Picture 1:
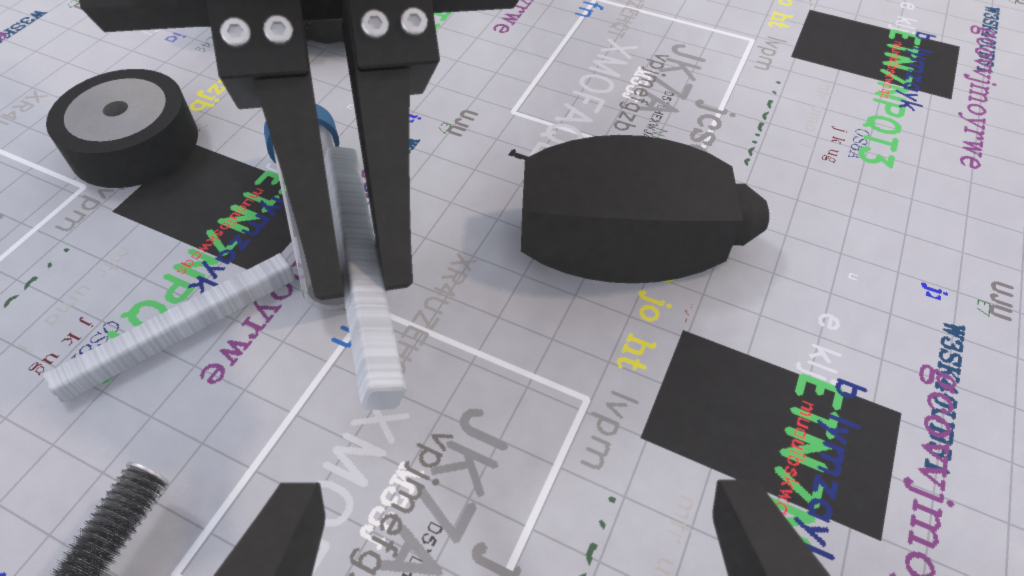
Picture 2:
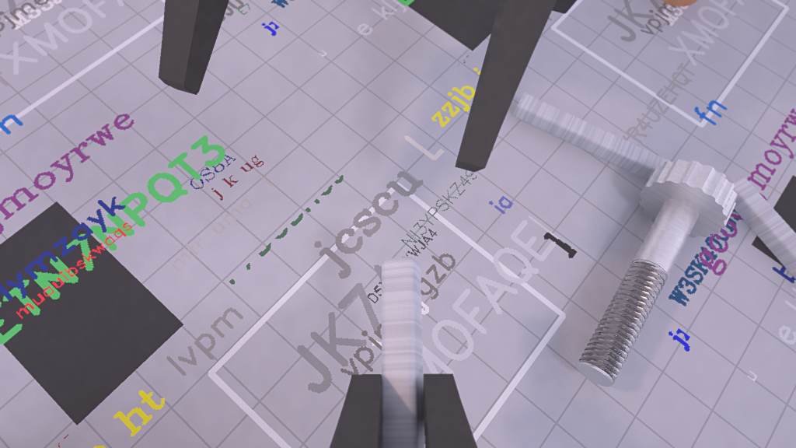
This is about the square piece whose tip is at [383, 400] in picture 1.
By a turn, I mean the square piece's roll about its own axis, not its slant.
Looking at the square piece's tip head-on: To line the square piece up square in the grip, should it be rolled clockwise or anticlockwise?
anticlockwise
